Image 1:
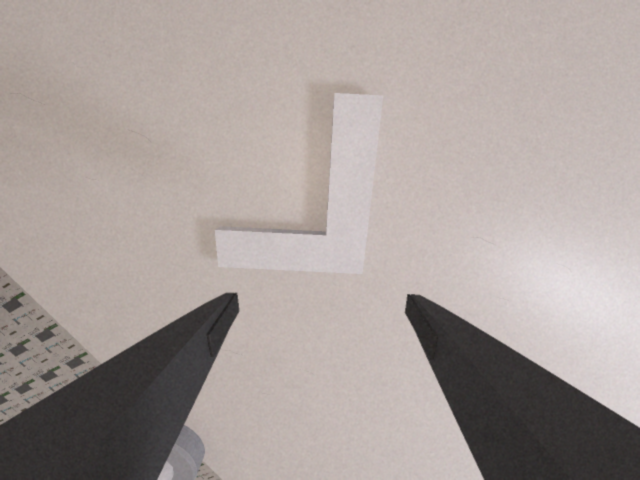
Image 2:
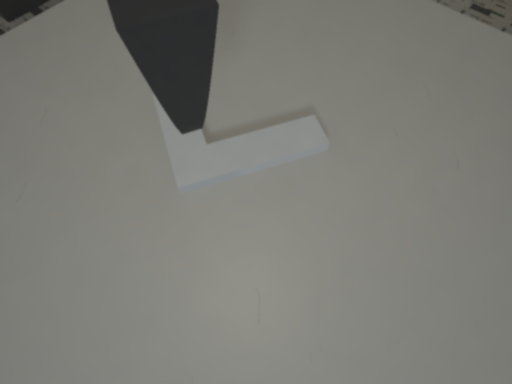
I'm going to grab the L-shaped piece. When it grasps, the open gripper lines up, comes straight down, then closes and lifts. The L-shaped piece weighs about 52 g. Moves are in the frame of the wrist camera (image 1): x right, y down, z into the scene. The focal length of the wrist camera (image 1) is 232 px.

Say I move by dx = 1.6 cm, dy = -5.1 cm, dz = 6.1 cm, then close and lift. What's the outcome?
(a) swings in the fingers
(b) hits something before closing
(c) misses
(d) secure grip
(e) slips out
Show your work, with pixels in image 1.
Open fingertips: [290, 207] and [395, 207]
Their height above the table: 0.3 cm
Way in: clear.
The fingers overlap it by 0.7 cm from their tips.
Width at the pads: 2.9 cm
Once gripped, the pads press on it head-on.
Weight: about 52 g
Center of mass: [316, 216], 2.3 cm horizontally from the middle of where it's gripped
The pads can hold that.
Answer: d

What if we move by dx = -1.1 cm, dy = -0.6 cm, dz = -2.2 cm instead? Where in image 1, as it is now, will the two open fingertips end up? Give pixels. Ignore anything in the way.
[186, 301] and [397, 303]

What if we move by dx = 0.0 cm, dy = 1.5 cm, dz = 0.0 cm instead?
[238, 334] and [405, 336]
